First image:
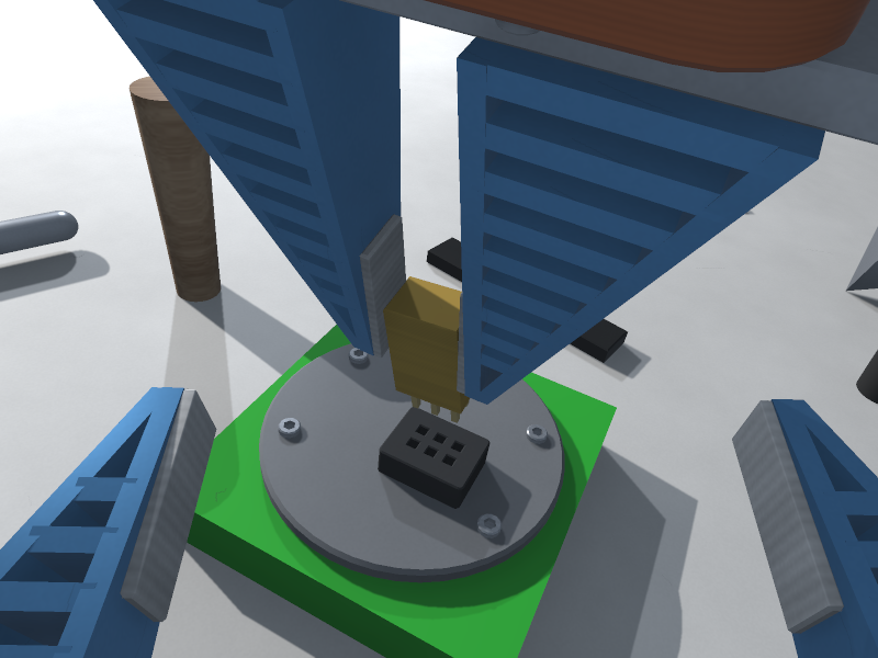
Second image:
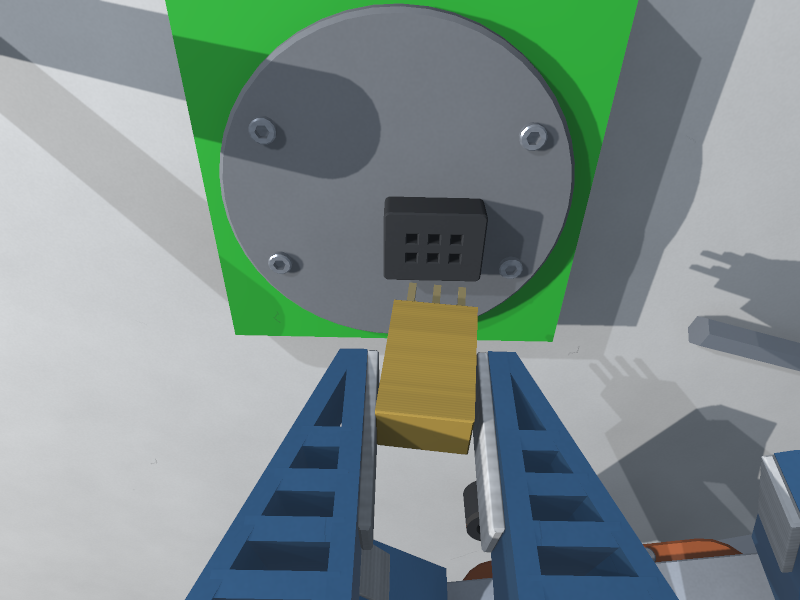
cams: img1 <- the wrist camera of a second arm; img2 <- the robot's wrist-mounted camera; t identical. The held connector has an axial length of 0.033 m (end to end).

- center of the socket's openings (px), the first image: (435, 444)
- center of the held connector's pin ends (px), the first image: (440, 404)
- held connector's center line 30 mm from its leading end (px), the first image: (433, 312)
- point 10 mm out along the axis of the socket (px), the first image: (440, 418)
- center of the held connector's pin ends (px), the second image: (436, 296)
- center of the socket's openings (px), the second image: (433, 249)
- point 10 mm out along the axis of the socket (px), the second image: (435, 273)
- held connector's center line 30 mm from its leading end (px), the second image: (424, 420)
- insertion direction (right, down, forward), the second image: [0.01, -0.60, 0.80]
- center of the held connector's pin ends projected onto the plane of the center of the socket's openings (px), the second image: (433, 254)
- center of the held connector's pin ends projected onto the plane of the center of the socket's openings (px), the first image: (433, 448)
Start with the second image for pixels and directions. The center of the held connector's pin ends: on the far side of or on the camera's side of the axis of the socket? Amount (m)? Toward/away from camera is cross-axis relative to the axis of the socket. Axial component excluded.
far side, 0.0015 m
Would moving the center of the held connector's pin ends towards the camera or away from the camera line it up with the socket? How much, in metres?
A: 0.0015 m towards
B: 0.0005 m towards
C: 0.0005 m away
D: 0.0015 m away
A
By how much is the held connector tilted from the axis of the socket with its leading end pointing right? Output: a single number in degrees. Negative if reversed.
7
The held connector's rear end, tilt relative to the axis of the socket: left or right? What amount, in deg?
left, 7°
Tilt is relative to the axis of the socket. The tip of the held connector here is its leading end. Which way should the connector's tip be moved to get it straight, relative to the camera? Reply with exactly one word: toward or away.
away
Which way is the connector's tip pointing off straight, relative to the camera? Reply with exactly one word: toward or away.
toward
